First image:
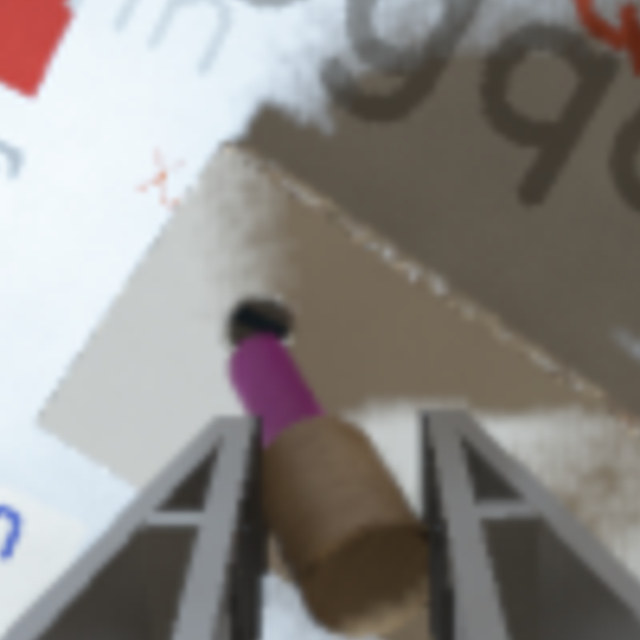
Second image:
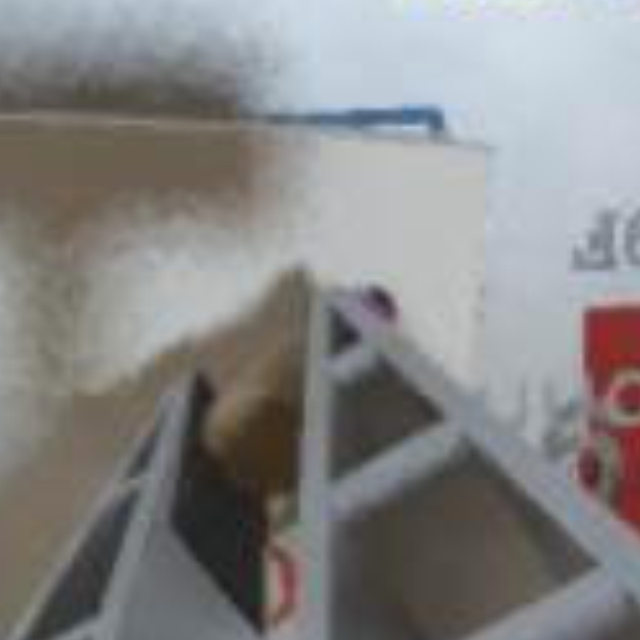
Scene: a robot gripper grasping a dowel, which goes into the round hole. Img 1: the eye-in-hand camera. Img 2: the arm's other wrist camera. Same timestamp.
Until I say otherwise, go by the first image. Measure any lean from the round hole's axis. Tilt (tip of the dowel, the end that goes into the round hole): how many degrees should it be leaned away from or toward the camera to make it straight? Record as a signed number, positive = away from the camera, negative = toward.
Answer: 7°

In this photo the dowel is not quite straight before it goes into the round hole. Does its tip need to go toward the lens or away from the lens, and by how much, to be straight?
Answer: Away from the lens, 7°
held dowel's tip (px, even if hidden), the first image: x=256, y=361
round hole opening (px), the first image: x=259, y=331
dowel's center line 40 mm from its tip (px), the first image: x=356, y=552
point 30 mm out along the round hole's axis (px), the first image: x=243, y=418
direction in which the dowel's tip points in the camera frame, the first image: [-0.32, -0.52, 0.79]
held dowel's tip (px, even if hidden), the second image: x=365, y=317
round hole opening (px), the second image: x=368, y=313
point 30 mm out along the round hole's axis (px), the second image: x=383, y=392
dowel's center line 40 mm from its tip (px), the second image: x=272, y=427
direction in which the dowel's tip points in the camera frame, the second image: [0.32, -0.36, 0.88]
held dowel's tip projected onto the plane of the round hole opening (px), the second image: x=362, y=303
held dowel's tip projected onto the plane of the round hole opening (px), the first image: x=259, y=345
